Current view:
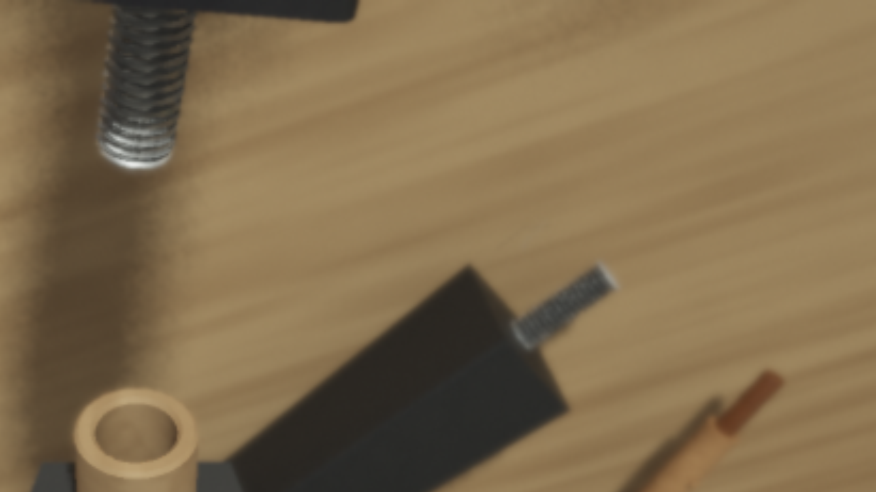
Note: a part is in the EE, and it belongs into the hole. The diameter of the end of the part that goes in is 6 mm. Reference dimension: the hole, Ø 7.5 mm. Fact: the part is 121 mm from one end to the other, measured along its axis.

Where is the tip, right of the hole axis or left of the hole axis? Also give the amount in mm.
0.1 mm left
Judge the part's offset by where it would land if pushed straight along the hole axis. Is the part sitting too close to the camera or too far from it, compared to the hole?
Too far
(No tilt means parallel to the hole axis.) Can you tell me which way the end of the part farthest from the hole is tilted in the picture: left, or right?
Right
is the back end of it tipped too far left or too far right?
right
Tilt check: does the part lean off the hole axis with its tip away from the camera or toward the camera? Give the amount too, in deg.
1° toward
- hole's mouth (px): (136, 429)
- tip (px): (134, 147)
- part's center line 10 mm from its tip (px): (153, 18)
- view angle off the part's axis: 58°
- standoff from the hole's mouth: 28.1 mm
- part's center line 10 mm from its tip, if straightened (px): (133, 18)
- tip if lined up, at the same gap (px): (135, 158)
